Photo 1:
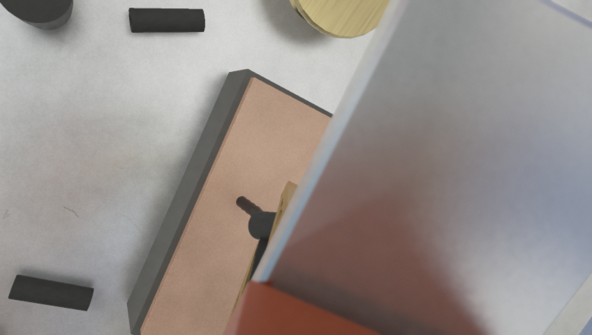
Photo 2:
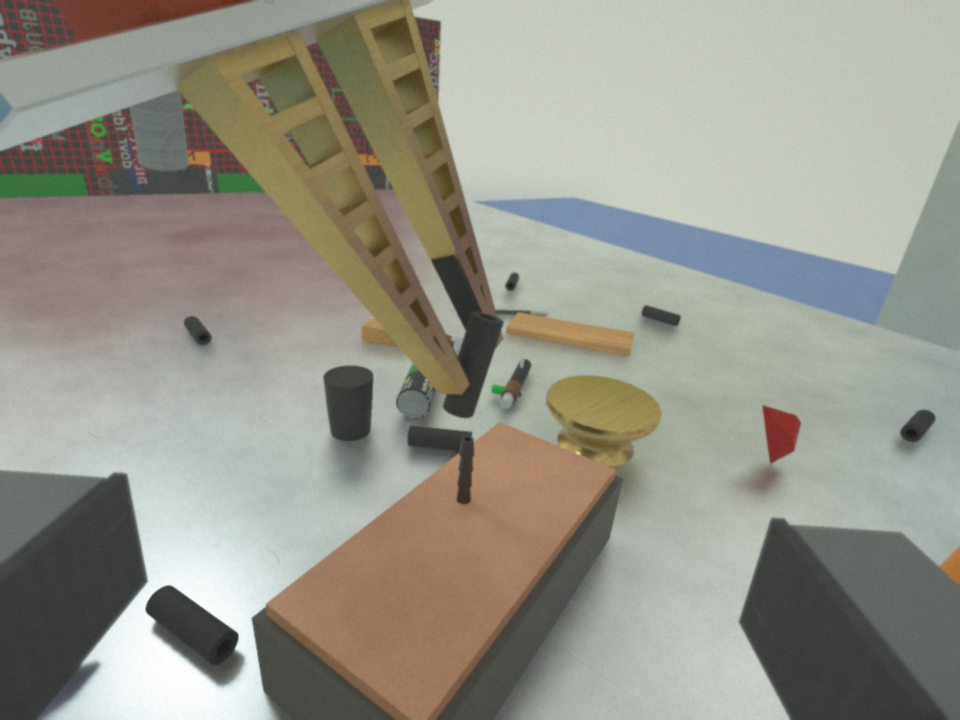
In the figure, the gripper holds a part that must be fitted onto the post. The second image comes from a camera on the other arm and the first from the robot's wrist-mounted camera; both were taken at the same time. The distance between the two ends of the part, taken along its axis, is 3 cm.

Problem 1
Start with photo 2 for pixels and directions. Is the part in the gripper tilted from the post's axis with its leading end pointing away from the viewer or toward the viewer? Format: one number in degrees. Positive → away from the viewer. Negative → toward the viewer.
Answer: -8
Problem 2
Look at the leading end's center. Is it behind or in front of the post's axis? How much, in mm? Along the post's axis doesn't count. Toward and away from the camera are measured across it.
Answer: 0.0 mm
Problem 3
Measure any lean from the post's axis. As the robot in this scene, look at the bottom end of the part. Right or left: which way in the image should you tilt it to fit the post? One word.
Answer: right
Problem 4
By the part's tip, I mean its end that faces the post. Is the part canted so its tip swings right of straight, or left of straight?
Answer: Left
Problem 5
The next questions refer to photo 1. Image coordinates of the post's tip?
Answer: [260, 215]
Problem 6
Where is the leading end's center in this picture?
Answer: [260, 225]
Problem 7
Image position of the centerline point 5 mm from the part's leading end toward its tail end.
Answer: [267, 226]
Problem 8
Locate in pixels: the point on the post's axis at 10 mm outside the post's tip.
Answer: [269, 222]
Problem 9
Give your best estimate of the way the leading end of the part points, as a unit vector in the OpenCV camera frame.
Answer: [-0.57, 0.04, 0.82]
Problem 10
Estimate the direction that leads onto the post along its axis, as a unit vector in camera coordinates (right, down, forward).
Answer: [-0.40, -0.15, 0.90]
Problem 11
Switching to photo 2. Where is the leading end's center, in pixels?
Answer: [458, 411]
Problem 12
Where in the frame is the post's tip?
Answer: [467, 439]
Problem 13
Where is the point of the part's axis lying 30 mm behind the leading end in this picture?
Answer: [487, 318]
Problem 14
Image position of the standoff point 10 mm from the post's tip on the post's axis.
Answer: [469, 411]
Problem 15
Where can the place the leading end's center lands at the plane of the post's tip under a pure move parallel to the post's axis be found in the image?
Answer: [456, 438]
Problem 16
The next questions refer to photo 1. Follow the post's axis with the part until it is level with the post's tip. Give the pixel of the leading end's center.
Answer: [251, 218]
